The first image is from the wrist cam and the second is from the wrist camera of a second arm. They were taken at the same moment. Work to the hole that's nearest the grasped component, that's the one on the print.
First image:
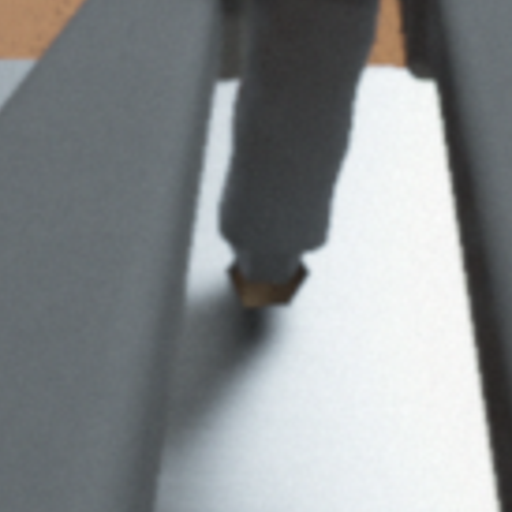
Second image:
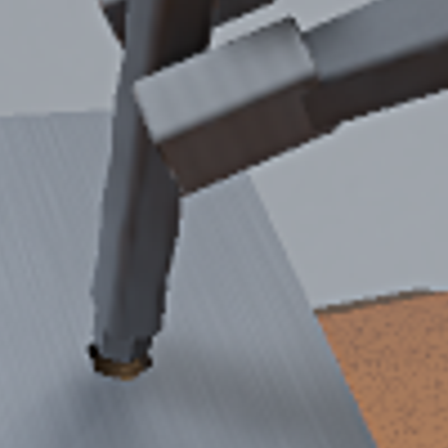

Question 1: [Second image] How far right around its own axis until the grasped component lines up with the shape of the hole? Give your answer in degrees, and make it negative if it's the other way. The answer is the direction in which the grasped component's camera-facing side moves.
0

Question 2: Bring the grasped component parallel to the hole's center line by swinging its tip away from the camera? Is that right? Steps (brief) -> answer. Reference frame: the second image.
Tip at (121, 343)
50 mm back along its center line: (168, 25)
If it were straight, that would be at (186, 48)
The difference has a component of 19.1 px away from the camera
At about 5.45 px/mm, that's 19.1 / 5.45 = 3.5 mm
Its rear end leans asin(3.5 / 50) = 4° that way, so its tip points toward the camera
Answer: Yes

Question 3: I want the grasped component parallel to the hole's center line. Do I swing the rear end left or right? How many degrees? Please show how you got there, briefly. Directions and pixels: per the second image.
Tip at (121, 343)
50 mm back along its center line: (168, 25)
If it were straight, that would be at (186, 48)
The difference has a component of 22.4 px left
At about 9.13 px/mm, that's 22.4 / 9.13 = 2.5 mm
Its rear end leans asin(2.5 / 50) = 3° that way, so its tip points right
Answer: Right, 3°
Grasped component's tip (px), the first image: (267, 254)
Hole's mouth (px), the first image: (268, 271)
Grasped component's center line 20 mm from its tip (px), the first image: (289, 134)
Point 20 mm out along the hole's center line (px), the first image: (272, 156)
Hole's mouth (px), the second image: (119, 355)
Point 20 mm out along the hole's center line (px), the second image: (142, 251)
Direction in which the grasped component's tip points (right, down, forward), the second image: [-0.22, 0.75, 0.62]
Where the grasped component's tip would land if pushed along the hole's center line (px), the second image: (118, 357)
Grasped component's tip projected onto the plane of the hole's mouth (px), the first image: (266, 269)

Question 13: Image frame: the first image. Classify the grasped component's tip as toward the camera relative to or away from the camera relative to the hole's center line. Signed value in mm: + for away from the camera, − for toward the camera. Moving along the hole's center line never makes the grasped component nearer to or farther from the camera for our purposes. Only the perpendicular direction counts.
0.3
